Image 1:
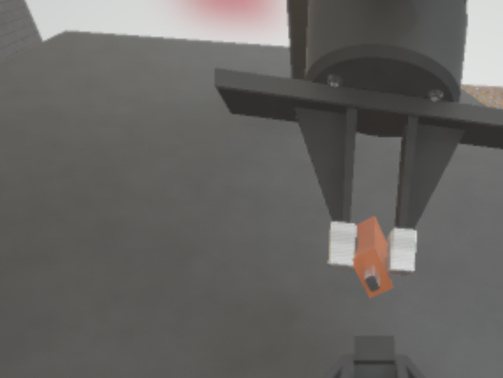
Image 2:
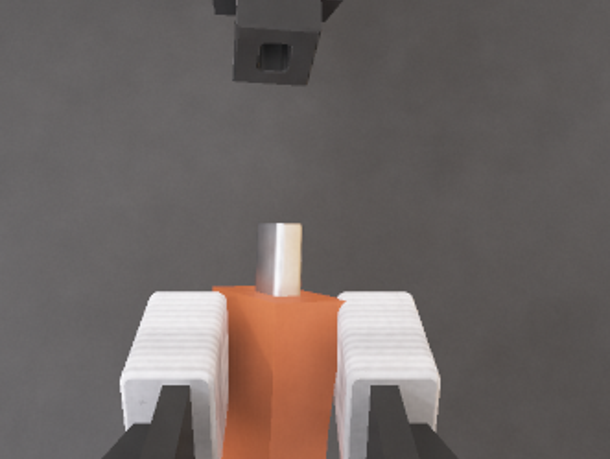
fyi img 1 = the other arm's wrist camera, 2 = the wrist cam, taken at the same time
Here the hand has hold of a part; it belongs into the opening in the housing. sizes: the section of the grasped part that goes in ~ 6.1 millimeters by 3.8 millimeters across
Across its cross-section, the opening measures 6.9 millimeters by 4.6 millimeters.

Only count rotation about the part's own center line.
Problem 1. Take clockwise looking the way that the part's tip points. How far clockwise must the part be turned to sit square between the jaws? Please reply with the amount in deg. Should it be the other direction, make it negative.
-31
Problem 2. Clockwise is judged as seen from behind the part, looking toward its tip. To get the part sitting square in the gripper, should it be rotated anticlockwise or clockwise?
anticlockwise
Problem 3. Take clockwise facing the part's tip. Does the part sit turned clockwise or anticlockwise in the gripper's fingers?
anticlockwise
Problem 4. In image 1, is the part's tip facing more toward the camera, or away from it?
toward
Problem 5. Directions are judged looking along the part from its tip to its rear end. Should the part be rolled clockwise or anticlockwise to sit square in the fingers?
clockwise
